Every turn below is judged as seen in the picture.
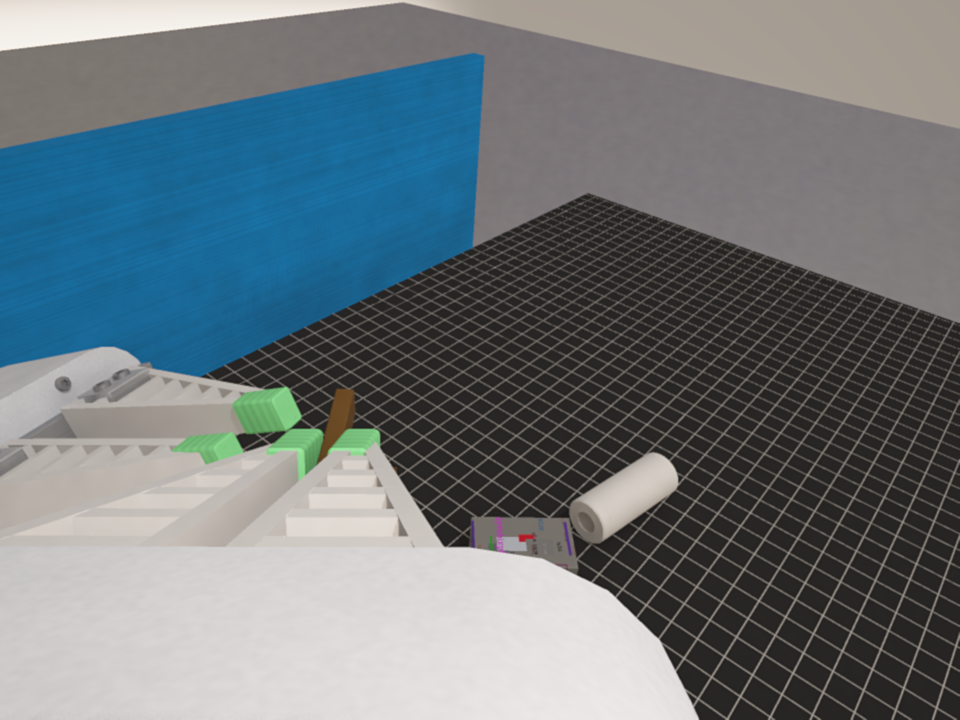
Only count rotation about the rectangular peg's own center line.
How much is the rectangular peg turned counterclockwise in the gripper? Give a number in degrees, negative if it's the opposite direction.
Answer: -4
